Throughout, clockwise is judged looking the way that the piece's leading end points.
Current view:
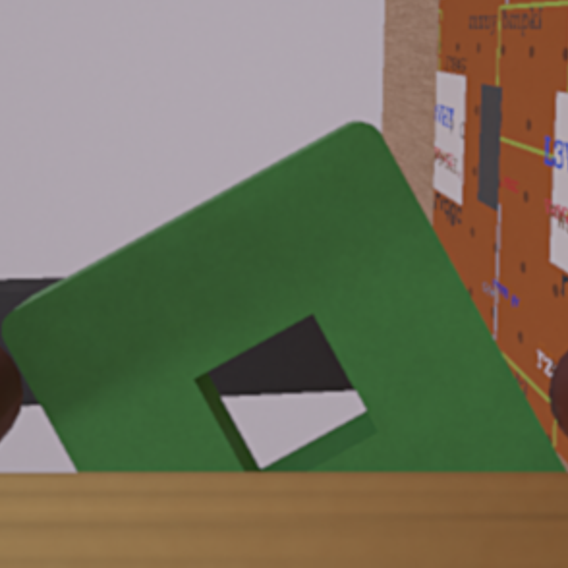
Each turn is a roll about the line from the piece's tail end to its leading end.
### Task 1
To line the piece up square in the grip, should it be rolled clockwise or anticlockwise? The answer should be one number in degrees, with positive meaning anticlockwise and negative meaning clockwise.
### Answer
-28.8
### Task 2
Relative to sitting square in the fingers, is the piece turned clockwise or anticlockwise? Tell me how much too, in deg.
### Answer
Anticlockwise, 28.8 degrees
